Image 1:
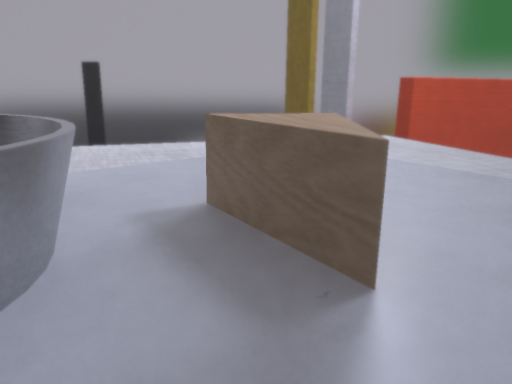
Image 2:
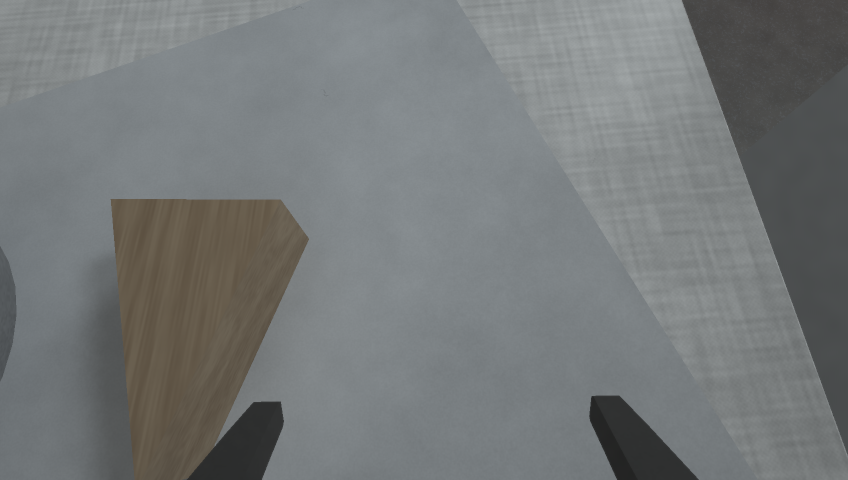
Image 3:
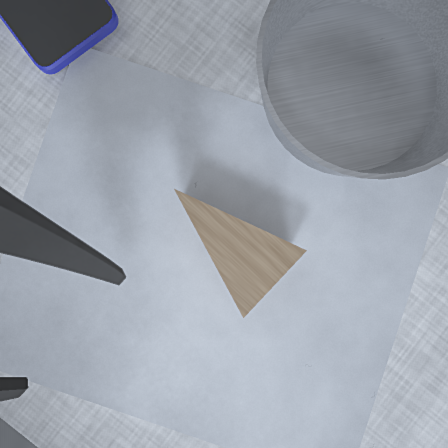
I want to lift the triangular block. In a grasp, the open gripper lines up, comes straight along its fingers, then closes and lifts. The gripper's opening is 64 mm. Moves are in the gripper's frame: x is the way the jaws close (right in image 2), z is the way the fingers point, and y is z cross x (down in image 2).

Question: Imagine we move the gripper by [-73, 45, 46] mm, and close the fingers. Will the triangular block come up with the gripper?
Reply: Yes.

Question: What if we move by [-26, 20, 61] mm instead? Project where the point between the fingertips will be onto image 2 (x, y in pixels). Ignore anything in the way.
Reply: [359, 337]

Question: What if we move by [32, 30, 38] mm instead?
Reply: [540, 401]
